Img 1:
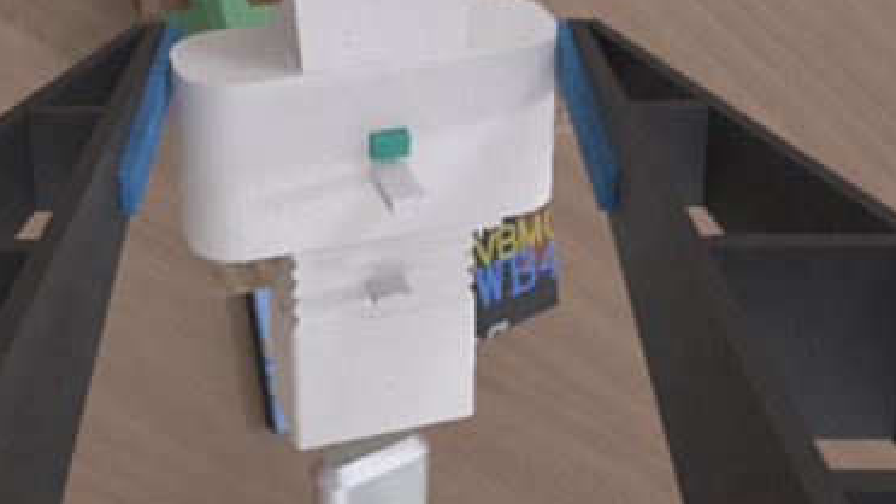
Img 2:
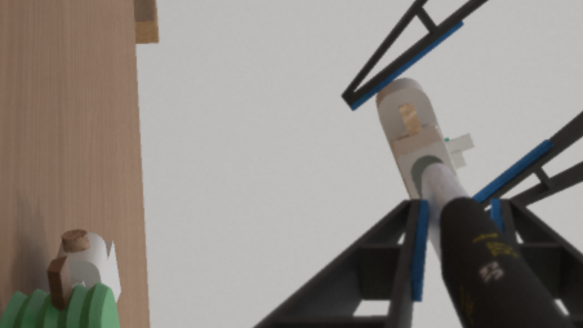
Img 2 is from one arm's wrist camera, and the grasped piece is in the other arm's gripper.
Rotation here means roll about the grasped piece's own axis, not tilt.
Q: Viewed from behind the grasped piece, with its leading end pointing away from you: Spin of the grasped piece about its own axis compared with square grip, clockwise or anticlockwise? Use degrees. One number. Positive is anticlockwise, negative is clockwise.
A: 17

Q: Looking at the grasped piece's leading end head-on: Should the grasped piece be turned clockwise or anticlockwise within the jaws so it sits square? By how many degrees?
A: 17° anticlockwise
